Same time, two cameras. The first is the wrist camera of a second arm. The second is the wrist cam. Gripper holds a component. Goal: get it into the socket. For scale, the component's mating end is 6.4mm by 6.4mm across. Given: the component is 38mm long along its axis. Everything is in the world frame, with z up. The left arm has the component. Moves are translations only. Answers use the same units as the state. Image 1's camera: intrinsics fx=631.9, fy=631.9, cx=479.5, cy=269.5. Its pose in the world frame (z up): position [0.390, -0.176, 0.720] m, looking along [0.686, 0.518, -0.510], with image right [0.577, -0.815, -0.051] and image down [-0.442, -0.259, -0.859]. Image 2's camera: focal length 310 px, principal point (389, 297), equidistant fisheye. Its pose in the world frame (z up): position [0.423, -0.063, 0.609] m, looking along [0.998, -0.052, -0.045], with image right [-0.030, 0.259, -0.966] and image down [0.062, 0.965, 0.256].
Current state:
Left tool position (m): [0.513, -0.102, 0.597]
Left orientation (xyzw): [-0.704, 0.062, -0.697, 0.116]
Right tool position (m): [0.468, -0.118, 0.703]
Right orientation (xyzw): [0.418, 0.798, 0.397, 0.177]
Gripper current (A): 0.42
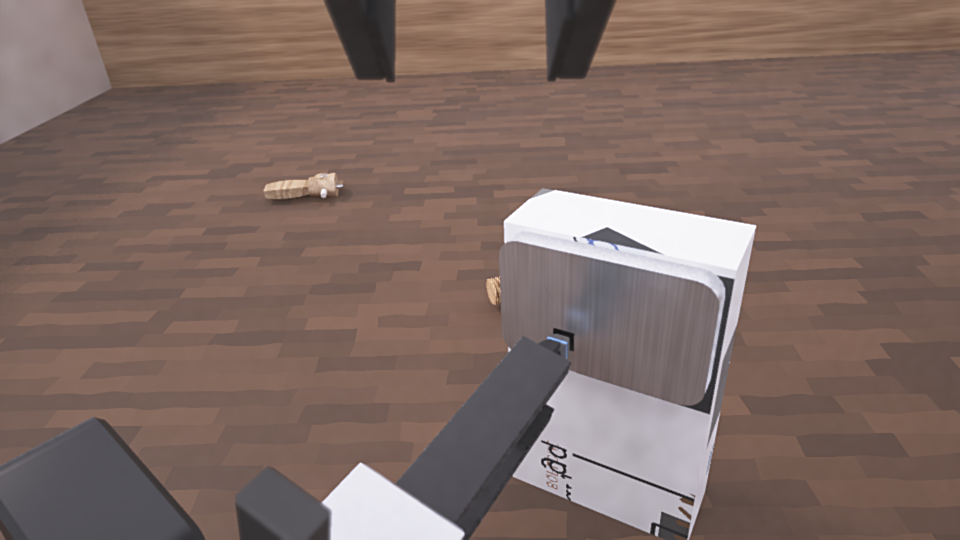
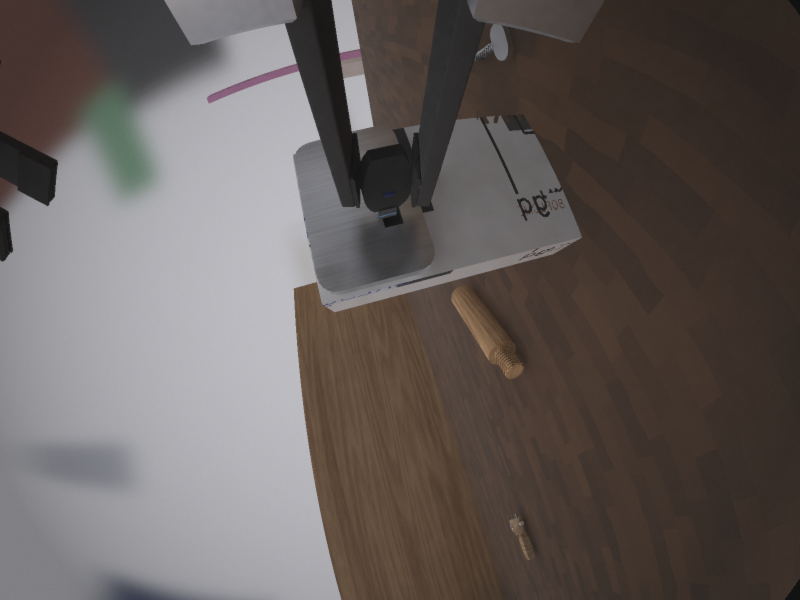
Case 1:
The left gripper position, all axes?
[0.513, -0.102, 0.597]
